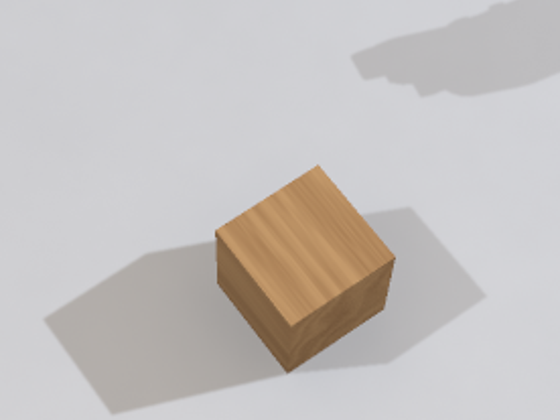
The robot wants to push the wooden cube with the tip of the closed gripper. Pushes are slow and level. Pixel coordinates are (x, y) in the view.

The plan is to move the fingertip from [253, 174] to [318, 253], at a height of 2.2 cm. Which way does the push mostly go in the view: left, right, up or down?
down

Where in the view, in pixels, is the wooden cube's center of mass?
[302, 271]

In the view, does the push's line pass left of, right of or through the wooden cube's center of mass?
Right of it

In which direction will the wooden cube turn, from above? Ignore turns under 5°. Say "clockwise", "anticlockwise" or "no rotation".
clockwise
